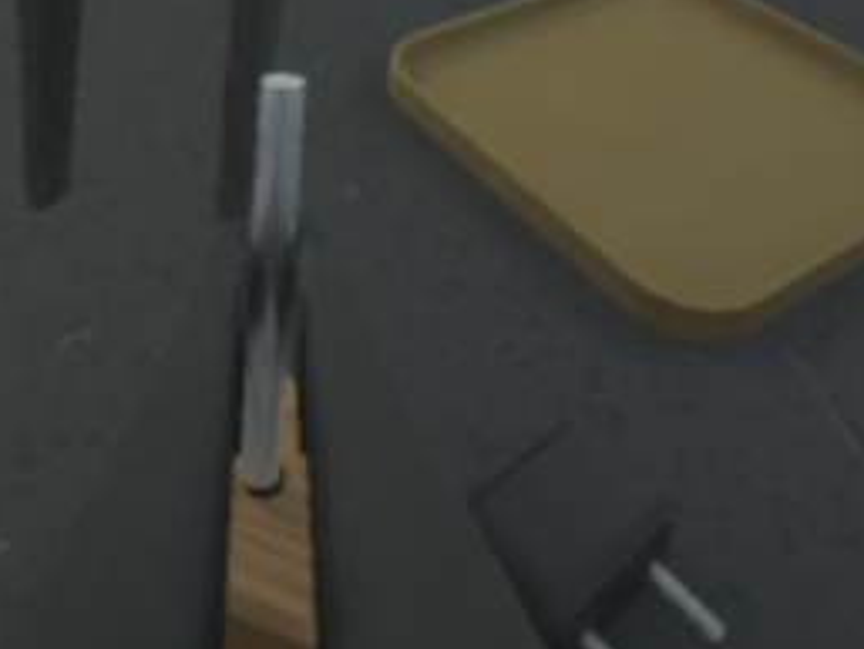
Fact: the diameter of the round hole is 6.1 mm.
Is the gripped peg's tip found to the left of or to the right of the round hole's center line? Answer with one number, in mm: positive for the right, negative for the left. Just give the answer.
-1
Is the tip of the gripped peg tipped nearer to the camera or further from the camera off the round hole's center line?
Nearer
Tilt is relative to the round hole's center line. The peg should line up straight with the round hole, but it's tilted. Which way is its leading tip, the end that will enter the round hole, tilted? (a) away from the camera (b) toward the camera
b
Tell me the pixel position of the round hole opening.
(263, 477)
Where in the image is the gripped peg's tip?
(258, 473)
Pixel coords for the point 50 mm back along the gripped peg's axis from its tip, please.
(282, 97)
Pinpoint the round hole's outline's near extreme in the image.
(263, 500)
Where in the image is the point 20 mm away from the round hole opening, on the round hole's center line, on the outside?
(263, 369)
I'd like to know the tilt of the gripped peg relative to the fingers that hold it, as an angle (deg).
84°
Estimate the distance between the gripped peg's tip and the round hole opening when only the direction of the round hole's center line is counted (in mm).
2 mm
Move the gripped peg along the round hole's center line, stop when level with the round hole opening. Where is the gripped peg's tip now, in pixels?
(258, 484)
